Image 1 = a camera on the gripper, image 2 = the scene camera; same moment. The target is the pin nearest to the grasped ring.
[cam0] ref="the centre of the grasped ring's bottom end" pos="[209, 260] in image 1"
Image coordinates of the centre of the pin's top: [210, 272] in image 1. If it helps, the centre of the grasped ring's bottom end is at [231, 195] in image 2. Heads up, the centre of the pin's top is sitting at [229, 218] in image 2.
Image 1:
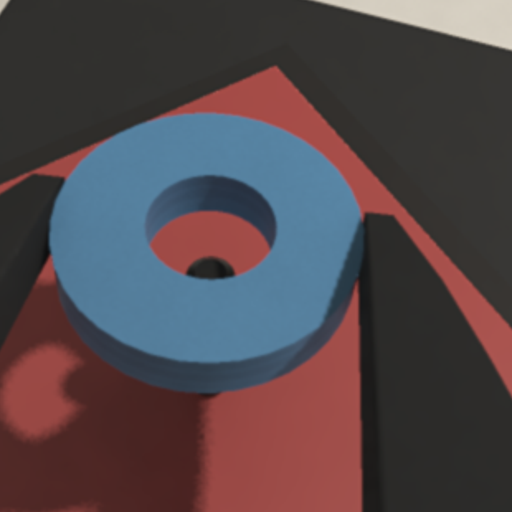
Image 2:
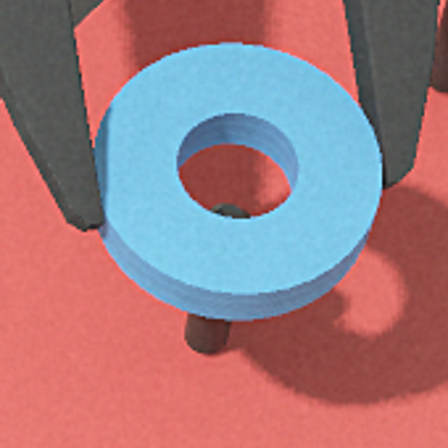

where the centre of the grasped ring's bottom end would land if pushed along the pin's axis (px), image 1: [209, 277]

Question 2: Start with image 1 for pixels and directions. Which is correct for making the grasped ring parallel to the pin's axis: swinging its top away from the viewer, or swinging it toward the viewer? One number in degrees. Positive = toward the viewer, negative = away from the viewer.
2

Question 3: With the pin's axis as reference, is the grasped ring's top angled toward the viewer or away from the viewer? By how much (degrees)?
away, 2°
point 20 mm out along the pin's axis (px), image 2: [244, 145]
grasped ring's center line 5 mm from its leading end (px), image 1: [210, 240]
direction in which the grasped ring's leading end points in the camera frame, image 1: [-0.16, 0.62, 0.77]
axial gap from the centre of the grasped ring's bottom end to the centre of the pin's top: 5 mm
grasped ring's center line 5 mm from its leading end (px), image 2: [235, 178]
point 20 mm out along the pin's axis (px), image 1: [211, 196]
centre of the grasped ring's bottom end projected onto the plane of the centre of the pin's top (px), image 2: [228, 212]

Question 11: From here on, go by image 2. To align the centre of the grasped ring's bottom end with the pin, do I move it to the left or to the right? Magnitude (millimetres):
0 mm

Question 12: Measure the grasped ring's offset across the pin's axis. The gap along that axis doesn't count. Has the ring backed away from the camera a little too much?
Yes

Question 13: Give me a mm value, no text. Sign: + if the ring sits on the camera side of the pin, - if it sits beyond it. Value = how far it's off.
-1
